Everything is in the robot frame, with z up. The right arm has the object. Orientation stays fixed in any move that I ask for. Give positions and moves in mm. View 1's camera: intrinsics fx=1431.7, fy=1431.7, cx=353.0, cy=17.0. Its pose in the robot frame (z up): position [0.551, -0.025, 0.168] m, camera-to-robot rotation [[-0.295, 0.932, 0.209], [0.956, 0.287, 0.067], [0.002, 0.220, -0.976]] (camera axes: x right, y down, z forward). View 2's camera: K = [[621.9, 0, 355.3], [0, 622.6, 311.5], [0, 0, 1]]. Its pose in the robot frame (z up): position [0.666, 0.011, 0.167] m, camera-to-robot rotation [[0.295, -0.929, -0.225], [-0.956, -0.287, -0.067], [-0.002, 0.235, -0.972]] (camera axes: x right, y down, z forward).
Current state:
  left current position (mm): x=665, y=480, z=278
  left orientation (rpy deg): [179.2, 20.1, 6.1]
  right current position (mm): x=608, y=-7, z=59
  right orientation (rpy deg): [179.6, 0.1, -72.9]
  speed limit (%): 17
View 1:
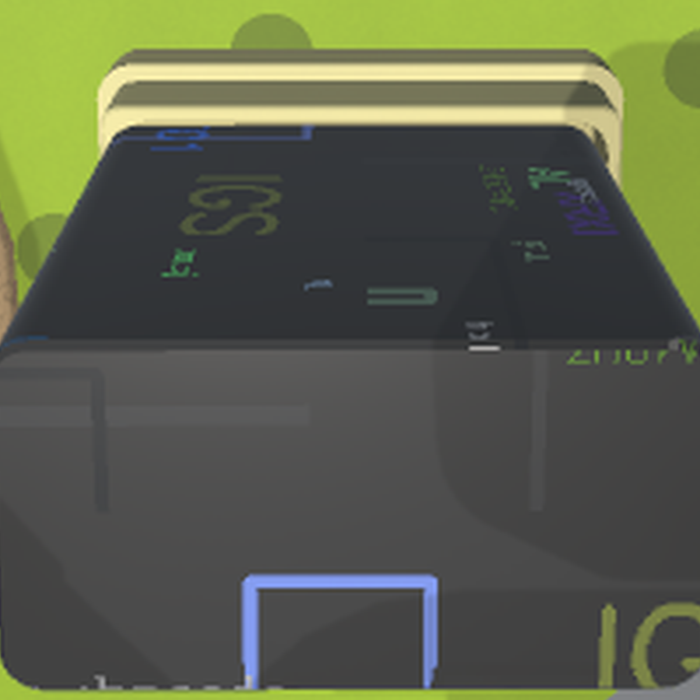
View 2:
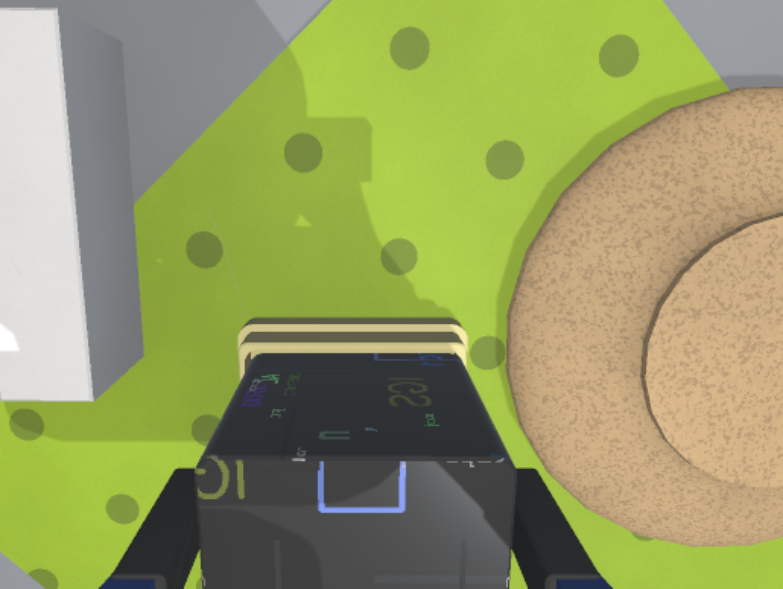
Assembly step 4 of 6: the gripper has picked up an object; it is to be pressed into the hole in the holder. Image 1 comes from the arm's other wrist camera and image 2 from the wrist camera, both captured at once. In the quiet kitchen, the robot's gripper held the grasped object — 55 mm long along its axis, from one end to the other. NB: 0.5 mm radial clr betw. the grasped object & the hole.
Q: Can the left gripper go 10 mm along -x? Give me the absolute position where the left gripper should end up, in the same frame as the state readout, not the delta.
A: x=655, y=480, z=278
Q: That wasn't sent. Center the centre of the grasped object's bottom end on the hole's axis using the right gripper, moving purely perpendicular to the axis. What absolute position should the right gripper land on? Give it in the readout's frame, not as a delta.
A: x=608, y=-6, z=59
